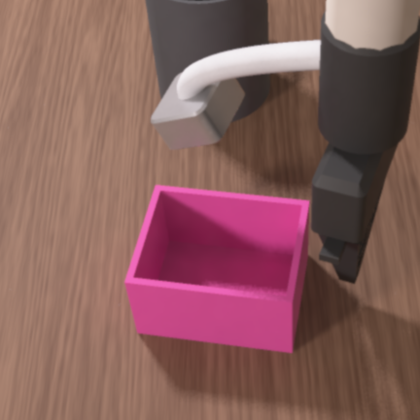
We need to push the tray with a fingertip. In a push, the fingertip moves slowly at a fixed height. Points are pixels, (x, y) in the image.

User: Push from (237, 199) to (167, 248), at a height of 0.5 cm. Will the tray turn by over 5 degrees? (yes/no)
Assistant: yes
